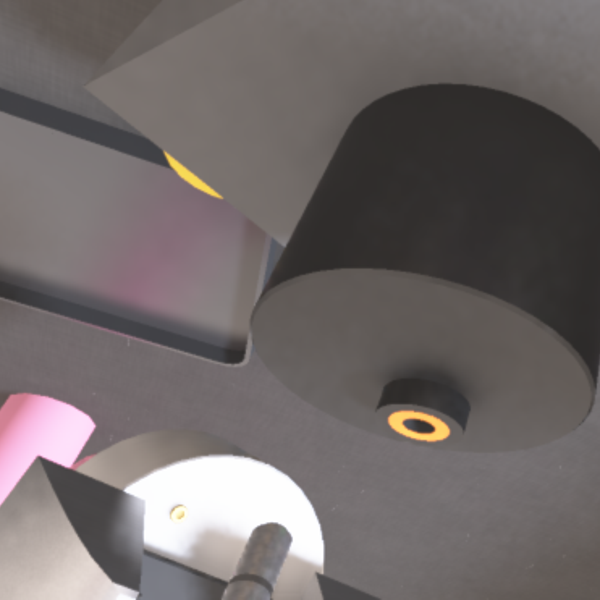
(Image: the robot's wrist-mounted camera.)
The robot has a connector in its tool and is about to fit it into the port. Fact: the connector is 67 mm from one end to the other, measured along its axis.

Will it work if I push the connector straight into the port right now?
No. Tilt the connector's back end 19° away from the camera, pivoting on its tip. Shift the connector 17.5 mm right and 13.1 mm away from the camera. Then guide it straight in.
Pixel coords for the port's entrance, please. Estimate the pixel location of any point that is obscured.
(419, 426)
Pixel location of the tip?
(274, 531)
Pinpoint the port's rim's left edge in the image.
(402, 421)
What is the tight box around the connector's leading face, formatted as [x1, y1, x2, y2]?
[260, 521, 288, 540]
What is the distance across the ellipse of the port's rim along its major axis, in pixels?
34
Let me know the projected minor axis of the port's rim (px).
14
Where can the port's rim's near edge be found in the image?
(422, 419)
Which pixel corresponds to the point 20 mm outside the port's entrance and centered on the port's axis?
(385, 535)
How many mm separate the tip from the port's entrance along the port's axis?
27.1 mm
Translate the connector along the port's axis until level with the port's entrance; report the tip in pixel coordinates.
(338, 372)
